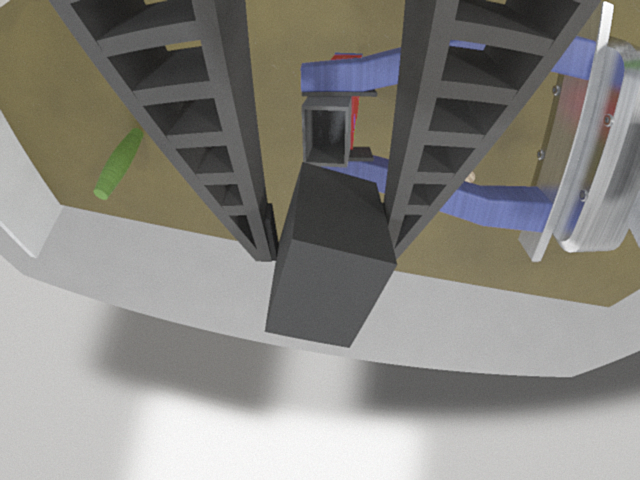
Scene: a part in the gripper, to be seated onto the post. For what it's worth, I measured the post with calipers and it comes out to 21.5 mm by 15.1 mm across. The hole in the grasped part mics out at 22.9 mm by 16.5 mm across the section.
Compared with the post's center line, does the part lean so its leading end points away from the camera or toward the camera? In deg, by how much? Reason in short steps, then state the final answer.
If it were straight, the part would be seen about 34° from end-on
It's seen about 32° from end-on
Its rear end leans 34 - 32 = 2° toward the camera, so its leading end points away from the camera
Answer: 2° away

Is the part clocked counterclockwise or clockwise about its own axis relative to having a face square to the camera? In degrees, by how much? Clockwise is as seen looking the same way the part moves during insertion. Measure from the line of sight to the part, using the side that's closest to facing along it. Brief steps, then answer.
Across its leading end, its midline runs from [289, 204] to [359, 222]
Square to the camera, that would run from [288, 213] to [361, 213]
So it's rolled about 17° clockwise
Answer: 17° clockwise

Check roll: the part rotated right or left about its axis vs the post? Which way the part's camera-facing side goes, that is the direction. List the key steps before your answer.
Across its leading end, its midline runs from [289, 204] to [359, 222]
Matched to the post, that would run from [288, 213] to [361, 213]
So it's rolled about 17° right
Answer: Right

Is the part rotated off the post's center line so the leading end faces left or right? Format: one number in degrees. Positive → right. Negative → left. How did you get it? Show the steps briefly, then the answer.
Leading end at [324, 213]
30 mm back along its center line: [325, 291]
If it were straight, that would be at [307, 293]
The difference has a component of 16.7 px right
At about 4.88 px/mm, that's 16.7 / 4.88 = 3.4 mm
Its rear end leans asin(3.4 / 30) = 7° that way, so its leading end points left
Answer: -7

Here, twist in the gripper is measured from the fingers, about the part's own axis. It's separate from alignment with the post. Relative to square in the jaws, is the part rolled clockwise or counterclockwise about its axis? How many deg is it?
17° clockwise

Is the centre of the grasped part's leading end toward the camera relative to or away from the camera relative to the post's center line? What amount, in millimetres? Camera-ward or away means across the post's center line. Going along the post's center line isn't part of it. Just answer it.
8.9 mm away
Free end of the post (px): [324, 137]
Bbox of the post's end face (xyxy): [301, 105, 348, 167]
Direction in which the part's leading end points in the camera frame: [-0.01, -0.59, 0.81]
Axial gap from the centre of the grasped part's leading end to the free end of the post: 30.3 mm
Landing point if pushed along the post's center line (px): [335, 165]
